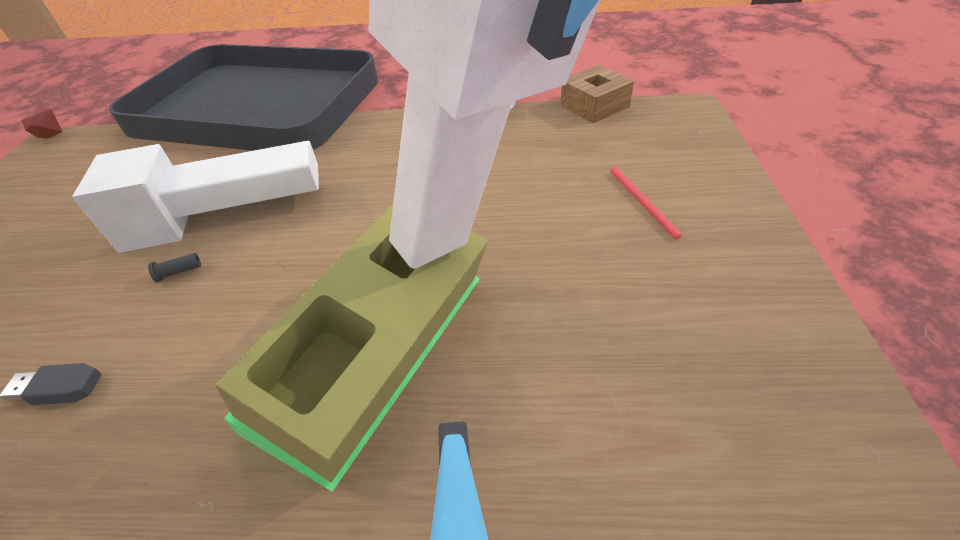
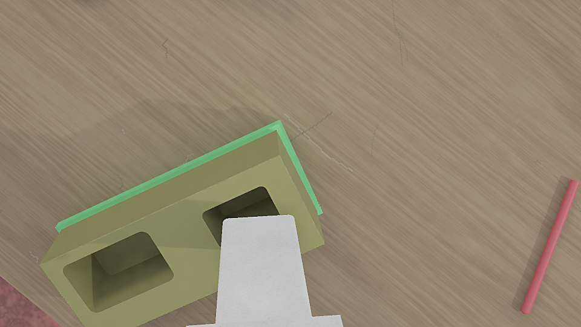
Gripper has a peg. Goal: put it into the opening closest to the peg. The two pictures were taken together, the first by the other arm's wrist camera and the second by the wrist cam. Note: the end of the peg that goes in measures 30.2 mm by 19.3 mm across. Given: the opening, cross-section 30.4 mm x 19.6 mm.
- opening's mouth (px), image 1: x=405, y=246
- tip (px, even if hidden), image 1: x=428, y=241
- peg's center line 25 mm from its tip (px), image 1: x=437, y=201
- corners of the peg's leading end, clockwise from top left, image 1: x=388, y=238, x=443, y=215, x=467, y=243, x=412, y=269
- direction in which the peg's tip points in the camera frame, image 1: [-0.21, 0.58, 0.79]
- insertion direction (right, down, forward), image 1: [-0.20, 0.57, 0.80]
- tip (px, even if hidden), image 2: x=259, y=236
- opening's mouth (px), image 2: x=242, y=217
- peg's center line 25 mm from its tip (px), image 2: x=261, y=267
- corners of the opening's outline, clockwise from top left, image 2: x=199, y=213, x=263, y=184, x=283, y=221, x=221, y=249
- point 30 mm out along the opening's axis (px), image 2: x=241, y=253
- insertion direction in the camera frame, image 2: [-0.07, -0.36, 0.93]
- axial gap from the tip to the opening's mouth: 7 mm
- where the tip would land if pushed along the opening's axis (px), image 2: x=259, y=229
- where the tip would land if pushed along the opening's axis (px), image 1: x=426, y=250

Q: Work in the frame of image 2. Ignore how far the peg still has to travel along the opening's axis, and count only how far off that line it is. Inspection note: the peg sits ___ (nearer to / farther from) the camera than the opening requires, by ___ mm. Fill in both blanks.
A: Farther from, 6 mm

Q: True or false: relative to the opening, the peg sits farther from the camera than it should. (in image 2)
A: True

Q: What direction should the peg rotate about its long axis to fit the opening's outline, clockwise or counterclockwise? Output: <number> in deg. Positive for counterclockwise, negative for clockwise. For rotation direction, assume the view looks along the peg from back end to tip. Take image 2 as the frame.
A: +23

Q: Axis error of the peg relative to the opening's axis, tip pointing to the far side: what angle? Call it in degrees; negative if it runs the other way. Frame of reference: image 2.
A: 0

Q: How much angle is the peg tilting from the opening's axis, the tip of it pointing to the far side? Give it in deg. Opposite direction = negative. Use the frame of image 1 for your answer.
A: -1

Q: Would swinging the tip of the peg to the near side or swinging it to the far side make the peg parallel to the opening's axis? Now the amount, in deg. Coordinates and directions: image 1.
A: far side, 1°
